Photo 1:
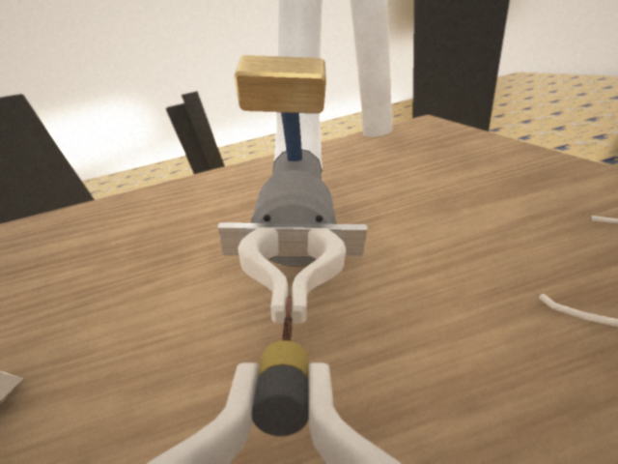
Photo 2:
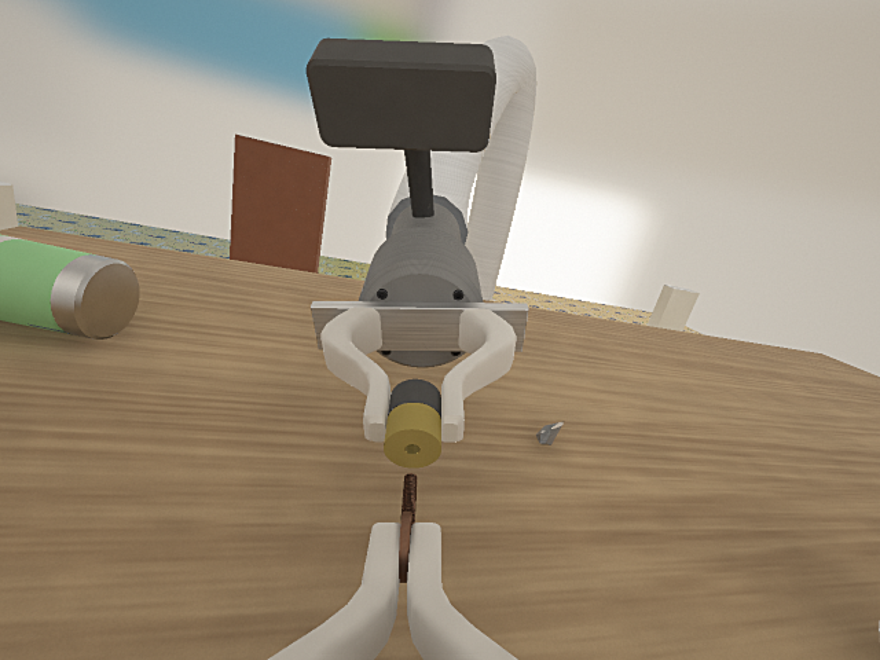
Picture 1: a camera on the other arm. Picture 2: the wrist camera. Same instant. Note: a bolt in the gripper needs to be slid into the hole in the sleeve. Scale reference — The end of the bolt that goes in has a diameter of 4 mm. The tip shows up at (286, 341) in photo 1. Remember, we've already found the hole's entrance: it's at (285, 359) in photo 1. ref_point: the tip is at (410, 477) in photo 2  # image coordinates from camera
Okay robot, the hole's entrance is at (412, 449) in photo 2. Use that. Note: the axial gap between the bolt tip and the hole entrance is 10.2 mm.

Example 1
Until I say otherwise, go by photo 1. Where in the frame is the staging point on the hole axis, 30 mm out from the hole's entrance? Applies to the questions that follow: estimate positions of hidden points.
(288, 313)
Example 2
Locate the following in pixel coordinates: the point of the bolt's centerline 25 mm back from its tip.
(289, 307)
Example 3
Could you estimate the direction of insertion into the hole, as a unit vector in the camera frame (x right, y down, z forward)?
[0.02, 0.34, -0.94]
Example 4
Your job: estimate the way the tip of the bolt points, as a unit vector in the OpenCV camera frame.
[0.02, 0.34, -0.94]
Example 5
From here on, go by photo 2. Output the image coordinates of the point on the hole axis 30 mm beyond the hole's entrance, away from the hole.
(406, 543)
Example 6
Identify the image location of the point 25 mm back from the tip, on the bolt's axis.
(405, 564)
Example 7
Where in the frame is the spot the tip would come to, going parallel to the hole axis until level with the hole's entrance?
(412, 449)
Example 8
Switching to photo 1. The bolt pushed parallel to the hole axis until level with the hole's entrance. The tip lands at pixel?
(285, 359)
